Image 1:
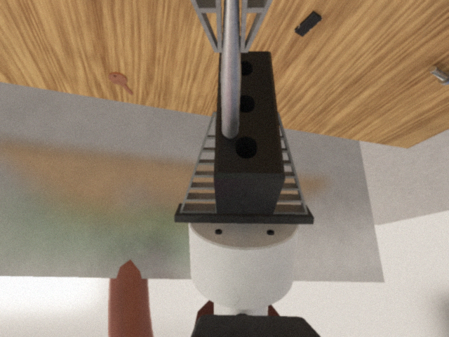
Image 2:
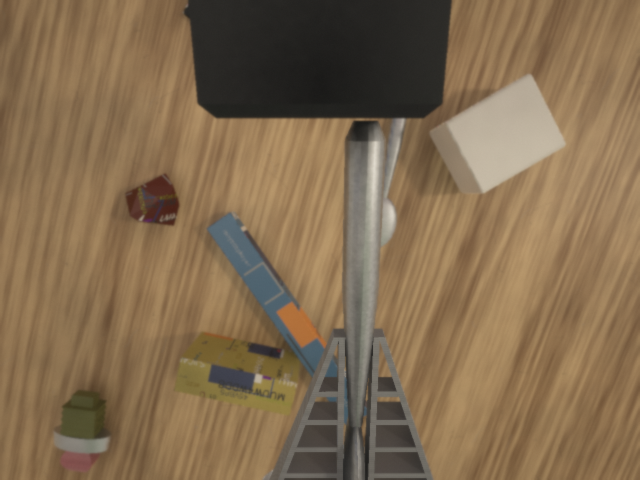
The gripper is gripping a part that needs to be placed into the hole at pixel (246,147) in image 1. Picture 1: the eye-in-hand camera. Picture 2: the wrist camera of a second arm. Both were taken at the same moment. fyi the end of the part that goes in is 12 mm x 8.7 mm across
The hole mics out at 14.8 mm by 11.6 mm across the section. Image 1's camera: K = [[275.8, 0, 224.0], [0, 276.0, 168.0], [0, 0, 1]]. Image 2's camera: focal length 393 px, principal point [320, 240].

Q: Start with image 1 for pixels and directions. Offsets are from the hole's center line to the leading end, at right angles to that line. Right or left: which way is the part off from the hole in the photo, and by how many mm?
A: Left, 9.1 mm
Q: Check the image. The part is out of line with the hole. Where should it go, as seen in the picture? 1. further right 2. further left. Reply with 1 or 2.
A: 1
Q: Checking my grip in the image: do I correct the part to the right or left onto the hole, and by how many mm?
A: Right, 9.1 mm
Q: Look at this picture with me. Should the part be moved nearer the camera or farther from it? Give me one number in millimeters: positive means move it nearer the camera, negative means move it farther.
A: +8.3 mm
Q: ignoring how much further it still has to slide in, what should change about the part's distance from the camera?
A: make it closer
